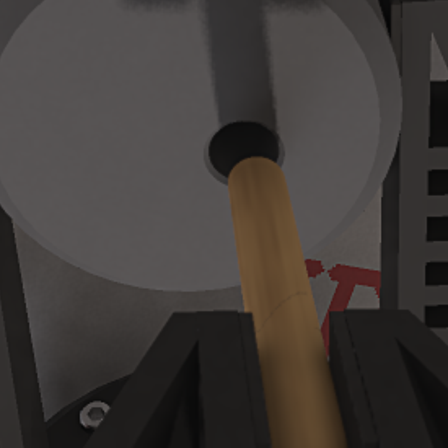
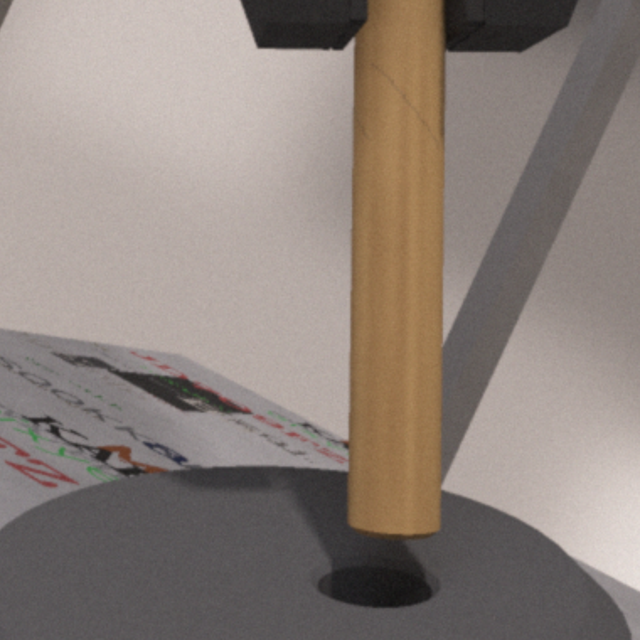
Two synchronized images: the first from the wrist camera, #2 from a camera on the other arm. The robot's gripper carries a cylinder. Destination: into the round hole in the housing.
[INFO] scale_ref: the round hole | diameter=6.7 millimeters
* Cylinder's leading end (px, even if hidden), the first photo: (256, 181)
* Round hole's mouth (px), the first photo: (244, 154)
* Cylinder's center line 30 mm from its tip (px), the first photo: (292, 376)
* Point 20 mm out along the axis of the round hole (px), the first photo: (256, 298)
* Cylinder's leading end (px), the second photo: (393, 531)
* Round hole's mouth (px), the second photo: (374, 580)
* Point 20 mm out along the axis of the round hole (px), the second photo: (378, 246)
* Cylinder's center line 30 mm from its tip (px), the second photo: (399, 19)
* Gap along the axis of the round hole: 3 mm
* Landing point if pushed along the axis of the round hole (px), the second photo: (393, 586)
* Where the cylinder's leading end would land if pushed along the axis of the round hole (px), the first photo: (254, 161)
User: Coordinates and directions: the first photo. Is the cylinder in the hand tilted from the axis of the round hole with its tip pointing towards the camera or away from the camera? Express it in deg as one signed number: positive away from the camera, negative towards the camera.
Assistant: 9
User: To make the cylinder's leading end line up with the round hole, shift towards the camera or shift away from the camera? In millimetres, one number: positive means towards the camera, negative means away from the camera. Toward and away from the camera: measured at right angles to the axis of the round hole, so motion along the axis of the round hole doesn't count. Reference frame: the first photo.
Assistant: 1
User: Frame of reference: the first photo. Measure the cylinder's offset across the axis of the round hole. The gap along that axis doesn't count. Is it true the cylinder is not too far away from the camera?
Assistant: No
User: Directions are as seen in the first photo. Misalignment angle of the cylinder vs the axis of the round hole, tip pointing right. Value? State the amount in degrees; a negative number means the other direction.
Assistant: -2
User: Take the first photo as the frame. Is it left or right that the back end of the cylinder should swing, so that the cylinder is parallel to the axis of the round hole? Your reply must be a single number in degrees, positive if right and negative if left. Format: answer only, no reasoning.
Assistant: -2
